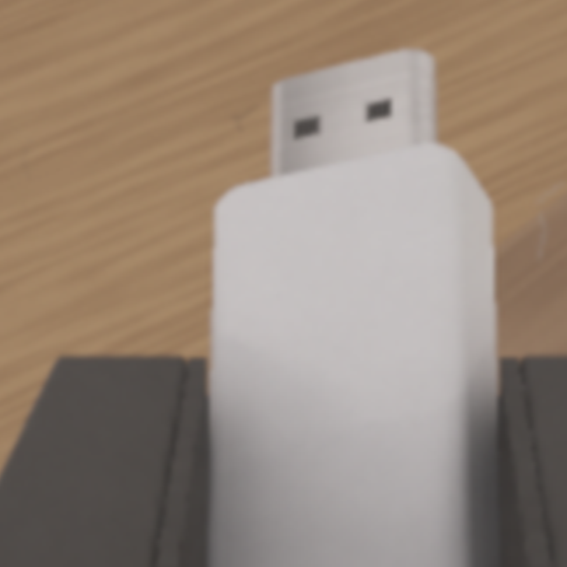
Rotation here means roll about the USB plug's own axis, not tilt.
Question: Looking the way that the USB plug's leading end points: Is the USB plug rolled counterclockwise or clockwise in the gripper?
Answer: Counterclockwise

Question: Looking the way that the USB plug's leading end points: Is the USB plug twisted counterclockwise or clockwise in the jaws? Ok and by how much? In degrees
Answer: Counterclockwise, 22.2 degrees

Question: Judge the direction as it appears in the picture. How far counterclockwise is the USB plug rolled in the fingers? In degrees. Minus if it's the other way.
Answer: 22.2
